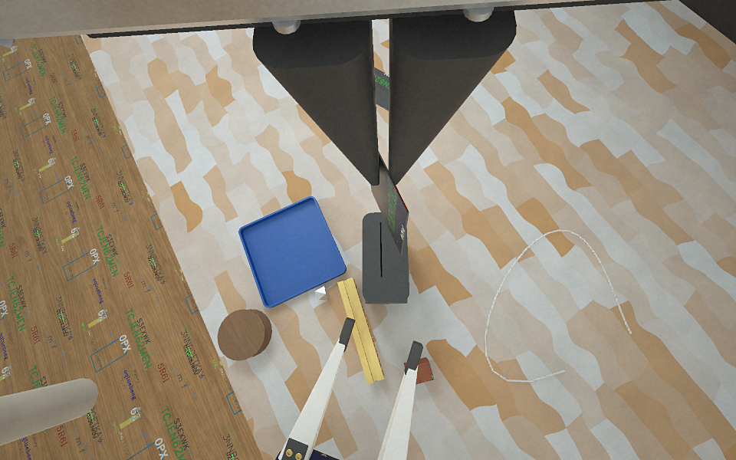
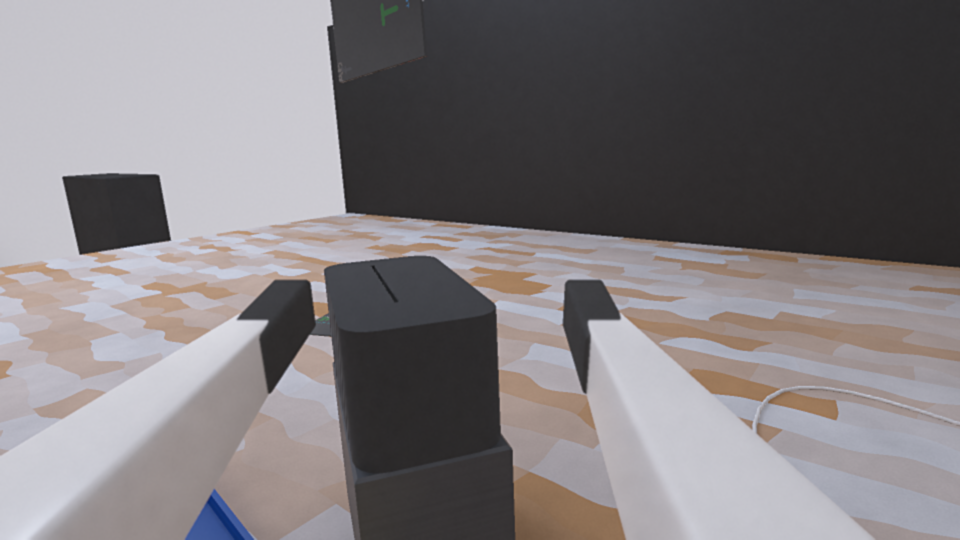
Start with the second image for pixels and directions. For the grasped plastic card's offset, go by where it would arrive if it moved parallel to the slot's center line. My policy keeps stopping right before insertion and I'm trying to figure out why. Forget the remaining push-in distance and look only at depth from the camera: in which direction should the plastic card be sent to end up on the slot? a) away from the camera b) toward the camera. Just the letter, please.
b
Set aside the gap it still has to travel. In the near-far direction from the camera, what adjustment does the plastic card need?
Move it nearer the camera.
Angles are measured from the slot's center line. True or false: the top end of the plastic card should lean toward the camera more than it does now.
True
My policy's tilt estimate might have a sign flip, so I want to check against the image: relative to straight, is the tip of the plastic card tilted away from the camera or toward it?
The tip is tilted toward the camera.
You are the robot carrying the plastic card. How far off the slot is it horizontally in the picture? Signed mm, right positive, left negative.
+4 mm
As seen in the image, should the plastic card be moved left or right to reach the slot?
Left
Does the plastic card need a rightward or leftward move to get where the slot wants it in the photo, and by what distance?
Leftward, 4 mm
